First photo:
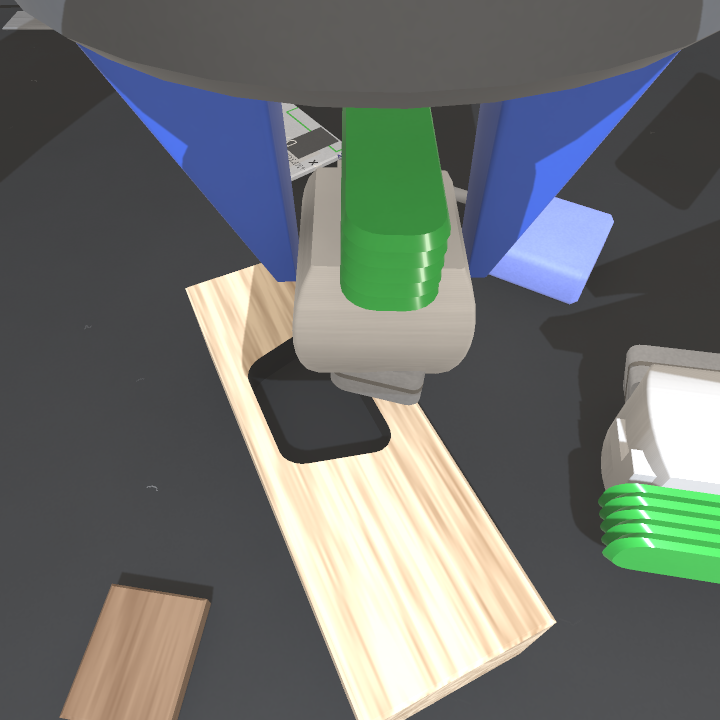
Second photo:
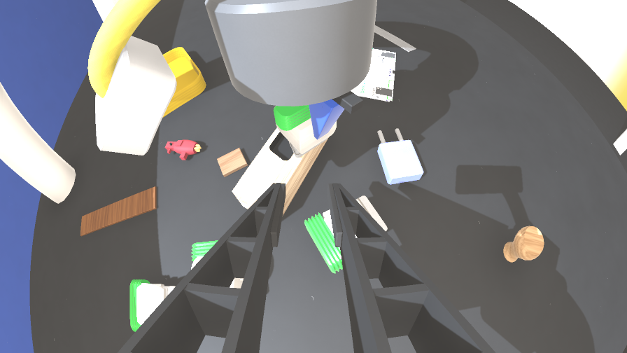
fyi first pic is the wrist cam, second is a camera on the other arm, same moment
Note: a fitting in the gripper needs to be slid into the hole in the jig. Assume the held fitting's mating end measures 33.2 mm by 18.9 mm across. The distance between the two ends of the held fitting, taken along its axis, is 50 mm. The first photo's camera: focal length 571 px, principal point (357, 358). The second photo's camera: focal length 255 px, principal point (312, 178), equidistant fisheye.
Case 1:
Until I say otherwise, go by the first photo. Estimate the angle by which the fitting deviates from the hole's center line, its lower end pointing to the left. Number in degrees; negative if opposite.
3

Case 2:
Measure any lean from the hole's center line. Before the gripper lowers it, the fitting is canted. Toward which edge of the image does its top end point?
Right

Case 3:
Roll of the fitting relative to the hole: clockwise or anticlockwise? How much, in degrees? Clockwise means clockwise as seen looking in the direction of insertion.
Clockwise, 25°

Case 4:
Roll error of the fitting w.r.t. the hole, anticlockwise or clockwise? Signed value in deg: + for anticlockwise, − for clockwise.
-25

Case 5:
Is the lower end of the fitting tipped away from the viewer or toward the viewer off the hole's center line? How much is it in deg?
Toward, 1°

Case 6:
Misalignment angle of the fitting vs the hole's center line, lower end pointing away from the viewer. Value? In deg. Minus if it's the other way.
-1

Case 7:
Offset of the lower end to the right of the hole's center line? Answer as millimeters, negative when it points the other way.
14.2

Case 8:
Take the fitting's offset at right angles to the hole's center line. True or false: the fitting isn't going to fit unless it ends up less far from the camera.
True

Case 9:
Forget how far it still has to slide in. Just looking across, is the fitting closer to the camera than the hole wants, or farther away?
farther away
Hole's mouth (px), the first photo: (312, 395)
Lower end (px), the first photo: (373, 346)
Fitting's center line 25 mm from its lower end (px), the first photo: (380, 264)
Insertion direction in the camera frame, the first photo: [0.02, 0.59, 0.80]
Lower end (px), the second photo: (306, 141)
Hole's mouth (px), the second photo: (287, 141)
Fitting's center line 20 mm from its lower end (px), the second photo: (305, 126)
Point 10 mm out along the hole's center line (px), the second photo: (285, 133)
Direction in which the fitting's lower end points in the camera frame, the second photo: [0.00, 0.47, 0.88]
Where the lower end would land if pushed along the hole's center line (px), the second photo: (306, 143)
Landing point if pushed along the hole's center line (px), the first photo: (373, 354)
